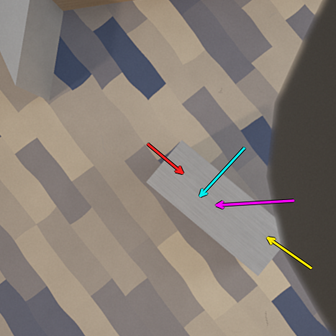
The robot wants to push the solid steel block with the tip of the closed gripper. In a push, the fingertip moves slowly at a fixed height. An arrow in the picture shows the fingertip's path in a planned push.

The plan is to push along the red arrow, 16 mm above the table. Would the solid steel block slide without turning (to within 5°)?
Yes
